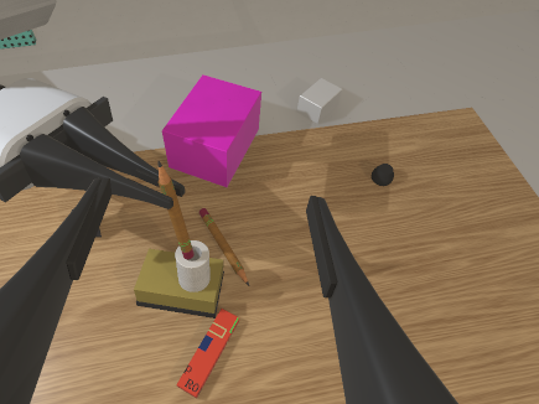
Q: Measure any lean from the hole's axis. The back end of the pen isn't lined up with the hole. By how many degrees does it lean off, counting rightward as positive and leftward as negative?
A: -8.3°

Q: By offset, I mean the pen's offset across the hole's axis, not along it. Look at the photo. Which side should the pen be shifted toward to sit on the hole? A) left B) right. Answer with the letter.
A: B

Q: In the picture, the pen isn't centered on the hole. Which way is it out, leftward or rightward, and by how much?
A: Leftward, 2.8 mm

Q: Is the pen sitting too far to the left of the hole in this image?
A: Yes

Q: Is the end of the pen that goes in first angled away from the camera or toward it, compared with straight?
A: toward

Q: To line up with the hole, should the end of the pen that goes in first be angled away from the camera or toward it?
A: away

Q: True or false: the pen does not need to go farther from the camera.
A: False

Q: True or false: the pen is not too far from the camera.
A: True

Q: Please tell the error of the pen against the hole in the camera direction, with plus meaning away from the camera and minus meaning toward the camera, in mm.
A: -3.6 mm
